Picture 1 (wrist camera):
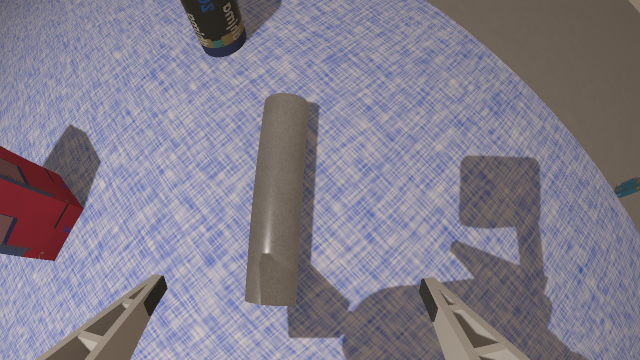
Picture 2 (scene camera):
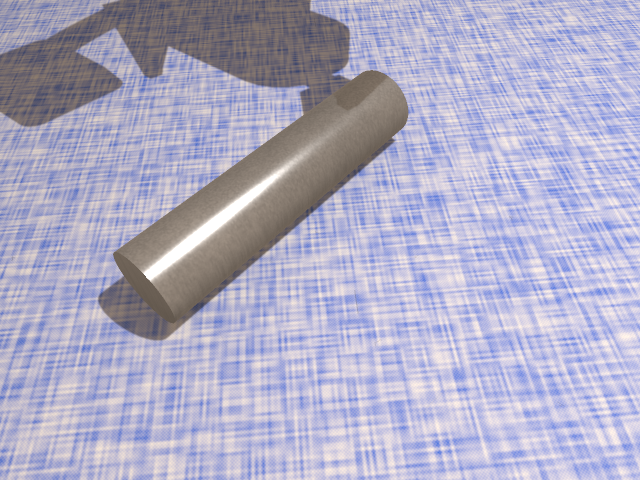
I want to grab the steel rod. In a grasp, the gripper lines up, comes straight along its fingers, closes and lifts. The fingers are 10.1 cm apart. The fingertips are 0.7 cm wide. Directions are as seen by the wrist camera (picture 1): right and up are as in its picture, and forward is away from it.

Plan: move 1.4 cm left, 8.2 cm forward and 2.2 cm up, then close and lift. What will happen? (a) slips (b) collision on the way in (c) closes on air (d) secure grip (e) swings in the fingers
c
